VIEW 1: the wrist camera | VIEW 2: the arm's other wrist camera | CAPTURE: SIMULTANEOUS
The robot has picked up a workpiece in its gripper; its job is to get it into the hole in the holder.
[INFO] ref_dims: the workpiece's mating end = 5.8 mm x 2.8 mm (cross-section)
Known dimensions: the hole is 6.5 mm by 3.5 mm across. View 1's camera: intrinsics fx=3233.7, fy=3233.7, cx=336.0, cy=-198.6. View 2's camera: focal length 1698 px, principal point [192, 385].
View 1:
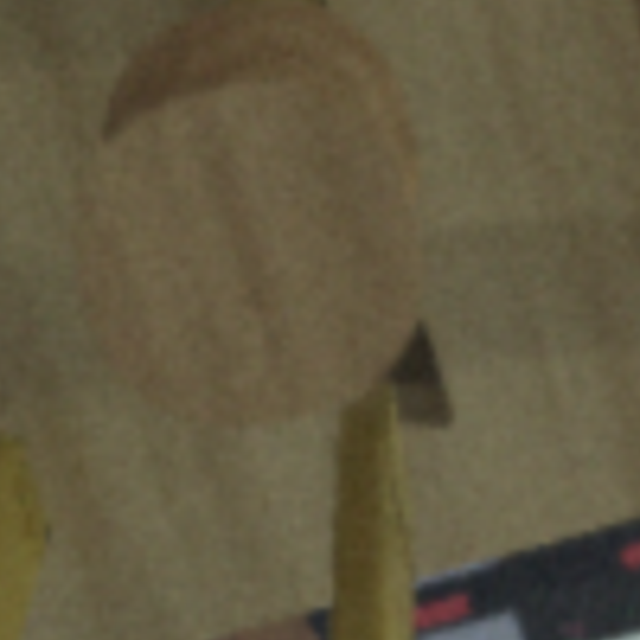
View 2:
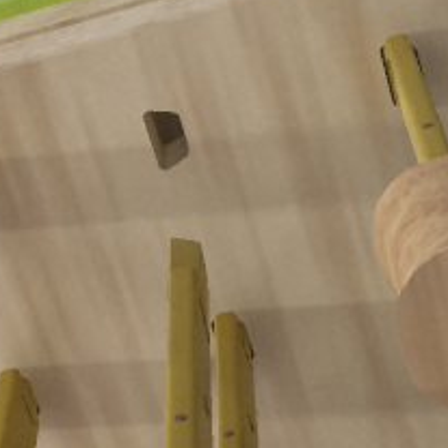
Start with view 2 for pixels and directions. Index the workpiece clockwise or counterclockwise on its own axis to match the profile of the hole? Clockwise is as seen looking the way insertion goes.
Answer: Counterclockwise
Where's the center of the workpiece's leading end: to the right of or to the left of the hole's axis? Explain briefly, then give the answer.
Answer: Tip at [189, 260], hole at [167, 138]
Gap along the axis ≈ 20.6 mm
Pushed straight in, it lands at [188, 175]
Its miss has a component of 21.3 px right
Scale that way ≈ 10.11 px/mm
Offset = 21.3 / 10.11 = 2.1 mm
Final answer: Right
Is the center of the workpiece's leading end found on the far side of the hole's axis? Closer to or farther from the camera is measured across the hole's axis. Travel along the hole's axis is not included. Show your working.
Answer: View 2: tip at [189, 260], hole at [167, 138]
View 1: tip at [373, 435], hole at [410, 379]
Let g be the gap along the axis, d the offset away from view 2's camera, and s the offset to the right in view 2
s ≈ 2.1 mm
In view 2 it looks 10.8 mm out along the axis: 0.35 g + 0.94 d - 0.02 s = 10.8
In view 1 it looks 2.7 mm out along the axis: 0.31 g - 0.95 d - 0.04 s = 2.7
Solving: g = 20.7 mm, d = 3.8 mm
Final answer: Yes
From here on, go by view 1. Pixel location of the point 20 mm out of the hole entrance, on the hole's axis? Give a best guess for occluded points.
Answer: [415, 506]
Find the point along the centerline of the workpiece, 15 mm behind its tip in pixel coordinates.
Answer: [374, 546]
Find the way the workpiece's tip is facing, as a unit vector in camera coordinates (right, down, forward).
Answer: [0.01, -0.14, 0.99]
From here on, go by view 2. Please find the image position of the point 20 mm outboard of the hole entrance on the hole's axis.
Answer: [165, 217]
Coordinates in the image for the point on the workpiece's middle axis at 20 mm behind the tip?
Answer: [189, 365]
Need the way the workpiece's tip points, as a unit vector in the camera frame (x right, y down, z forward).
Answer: [0.00, -0.48, 0.88]
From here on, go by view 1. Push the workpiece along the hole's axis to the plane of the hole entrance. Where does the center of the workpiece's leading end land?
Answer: [373, 312]
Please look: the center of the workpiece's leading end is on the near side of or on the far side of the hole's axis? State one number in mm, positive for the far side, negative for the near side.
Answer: -4.0
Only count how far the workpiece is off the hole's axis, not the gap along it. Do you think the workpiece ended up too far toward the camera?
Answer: Yes
